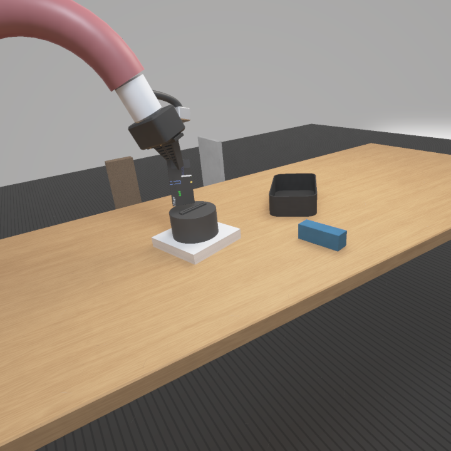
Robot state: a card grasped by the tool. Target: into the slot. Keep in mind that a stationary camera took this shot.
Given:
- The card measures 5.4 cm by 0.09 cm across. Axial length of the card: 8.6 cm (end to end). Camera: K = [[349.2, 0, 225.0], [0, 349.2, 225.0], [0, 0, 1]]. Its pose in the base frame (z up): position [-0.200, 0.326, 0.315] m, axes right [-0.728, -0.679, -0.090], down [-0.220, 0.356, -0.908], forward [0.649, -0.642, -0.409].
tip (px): (184, 204)
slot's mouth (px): (192, 207)
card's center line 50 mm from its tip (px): (180, 178)
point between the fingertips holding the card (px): (180, 167)
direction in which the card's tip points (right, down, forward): [0.12, 0.99, 0.12]
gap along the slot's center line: 7 mm
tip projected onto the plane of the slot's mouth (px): (184, 208)
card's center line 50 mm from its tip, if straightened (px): (180, 179)
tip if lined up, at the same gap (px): (192, 203)
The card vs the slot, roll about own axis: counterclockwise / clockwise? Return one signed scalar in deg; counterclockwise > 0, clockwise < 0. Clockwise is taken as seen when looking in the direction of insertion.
0
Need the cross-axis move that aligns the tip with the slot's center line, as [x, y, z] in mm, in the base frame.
[-11.1, -11.6, 0.0]
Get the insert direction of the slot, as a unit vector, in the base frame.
[0.00, 0.00, -1.00]
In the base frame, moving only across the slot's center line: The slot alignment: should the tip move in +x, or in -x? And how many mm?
Unclear from this view: somewhere between 16 mm -x and 4 mm -x. A closer look or another angle would help.
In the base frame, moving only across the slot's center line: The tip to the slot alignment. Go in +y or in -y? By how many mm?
Can't tell exactly from this view: somewhere between 20 mm -y and 9 mm -y. A closer look or another angle would help.
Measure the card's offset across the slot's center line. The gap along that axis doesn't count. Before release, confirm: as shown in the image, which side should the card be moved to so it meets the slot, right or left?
Right
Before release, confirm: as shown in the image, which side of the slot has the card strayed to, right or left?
Left
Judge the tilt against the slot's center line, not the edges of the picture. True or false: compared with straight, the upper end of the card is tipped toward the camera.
False
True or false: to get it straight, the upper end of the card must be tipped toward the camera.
True
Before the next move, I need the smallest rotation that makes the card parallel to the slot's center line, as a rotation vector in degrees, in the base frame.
[-11, -13, 0]
